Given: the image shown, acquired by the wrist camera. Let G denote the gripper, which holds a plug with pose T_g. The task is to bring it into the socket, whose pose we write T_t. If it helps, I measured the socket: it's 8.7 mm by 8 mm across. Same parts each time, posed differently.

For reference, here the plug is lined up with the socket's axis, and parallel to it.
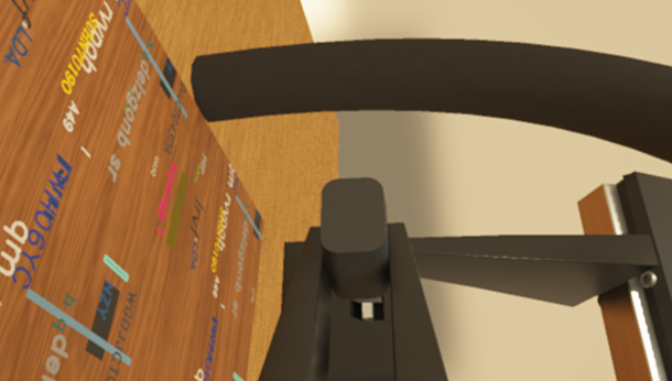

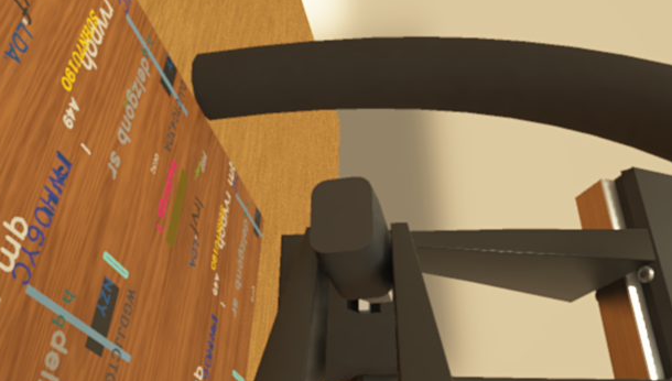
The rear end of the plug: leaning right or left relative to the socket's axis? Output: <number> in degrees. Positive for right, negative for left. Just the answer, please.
-7
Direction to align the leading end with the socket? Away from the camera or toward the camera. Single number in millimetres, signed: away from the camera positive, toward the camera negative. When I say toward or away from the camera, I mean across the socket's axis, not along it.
2.2
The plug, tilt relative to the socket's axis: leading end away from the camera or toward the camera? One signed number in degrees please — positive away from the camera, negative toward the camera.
-1
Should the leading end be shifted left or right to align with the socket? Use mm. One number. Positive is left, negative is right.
2.9
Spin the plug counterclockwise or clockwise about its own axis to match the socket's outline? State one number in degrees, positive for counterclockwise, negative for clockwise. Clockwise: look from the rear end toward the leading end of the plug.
0
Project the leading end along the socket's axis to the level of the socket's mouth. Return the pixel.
(376, 302)

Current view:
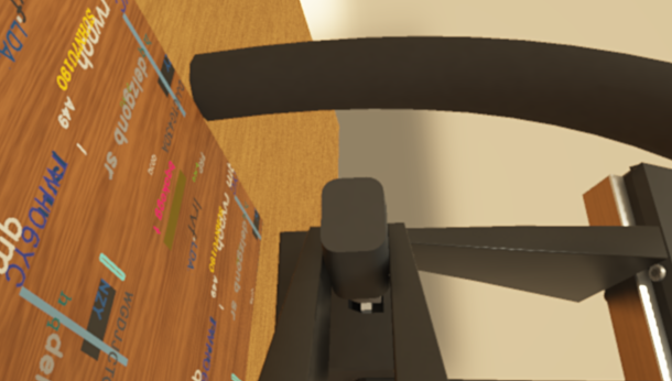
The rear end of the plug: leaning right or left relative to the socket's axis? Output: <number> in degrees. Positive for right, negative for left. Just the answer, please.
0
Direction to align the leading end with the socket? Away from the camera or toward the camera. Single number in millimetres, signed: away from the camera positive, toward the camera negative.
-0.1
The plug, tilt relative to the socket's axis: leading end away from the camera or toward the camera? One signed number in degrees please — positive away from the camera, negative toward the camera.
0
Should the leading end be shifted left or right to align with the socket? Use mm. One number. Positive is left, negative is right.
-0.1
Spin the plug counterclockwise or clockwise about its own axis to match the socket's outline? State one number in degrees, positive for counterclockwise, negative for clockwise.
0
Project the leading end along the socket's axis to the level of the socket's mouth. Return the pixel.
(365, 294)

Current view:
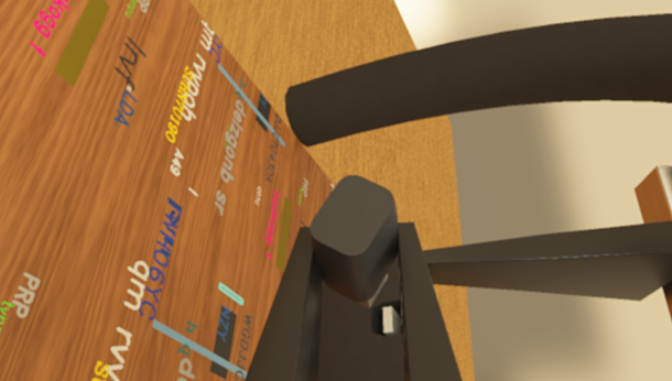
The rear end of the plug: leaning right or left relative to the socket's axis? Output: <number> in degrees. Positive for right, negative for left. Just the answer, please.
14
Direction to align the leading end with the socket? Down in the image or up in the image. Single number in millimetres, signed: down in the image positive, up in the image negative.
1.7
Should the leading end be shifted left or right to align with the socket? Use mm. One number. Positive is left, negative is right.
0.0
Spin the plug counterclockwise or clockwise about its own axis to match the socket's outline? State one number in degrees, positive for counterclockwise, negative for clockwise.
31
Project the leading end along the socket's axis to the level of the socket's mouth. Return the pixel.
(386, 311)

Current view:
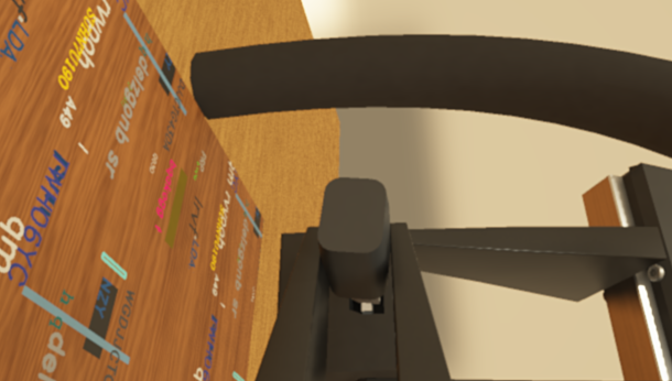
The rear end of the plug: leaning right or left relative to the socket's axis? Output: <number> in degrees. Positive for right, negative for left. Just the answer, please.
0
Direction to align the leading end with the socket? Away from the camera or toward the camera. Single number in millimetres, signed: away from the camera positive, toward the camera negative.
0.0
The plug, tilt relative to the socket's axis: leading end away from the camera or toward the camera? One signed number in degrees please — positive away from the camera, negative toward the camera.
0
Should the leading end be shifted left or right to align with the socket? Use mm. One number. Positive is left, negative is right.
0.0
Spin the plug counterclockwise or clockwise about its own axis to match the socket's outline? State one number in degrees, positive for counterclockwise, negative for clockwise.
7
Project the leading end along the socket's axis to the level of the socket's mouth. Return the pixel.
(366, 295)
